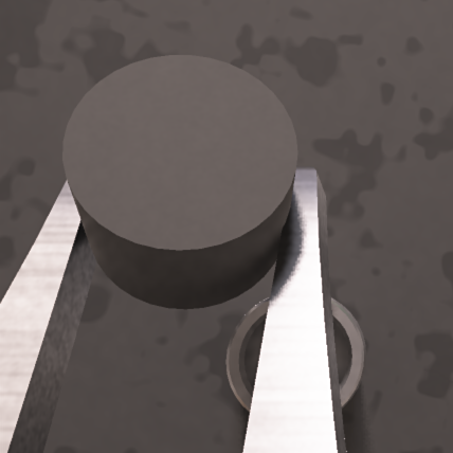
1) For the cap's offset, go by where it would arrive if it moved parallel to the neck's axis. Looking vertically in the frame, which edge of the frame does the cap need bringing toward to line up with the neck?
The bottom edge
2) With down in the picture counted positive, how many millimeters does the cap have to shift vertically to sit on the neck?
19.1 mm
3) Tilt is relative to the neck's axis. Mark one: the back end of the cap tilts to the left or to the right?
right
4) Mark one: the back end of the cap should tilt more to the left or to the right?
left
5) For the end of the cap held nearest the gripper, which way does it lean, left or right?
right
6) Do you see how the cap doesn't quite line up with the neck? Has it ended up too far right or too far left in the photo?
It's ended up too far left.
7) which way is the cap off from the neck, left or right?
left
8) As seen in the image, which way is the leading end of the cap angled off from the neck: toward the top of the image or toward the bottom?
bottom
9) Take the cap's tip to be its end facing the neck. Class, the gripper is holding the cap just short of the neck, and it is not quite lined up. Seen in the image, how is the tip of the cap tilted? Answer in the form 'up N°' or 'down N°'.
down 15°
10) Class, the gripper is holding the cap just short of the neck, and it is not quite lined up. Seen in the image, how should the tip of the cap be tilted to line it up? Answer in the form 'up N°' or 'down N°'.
up 15°
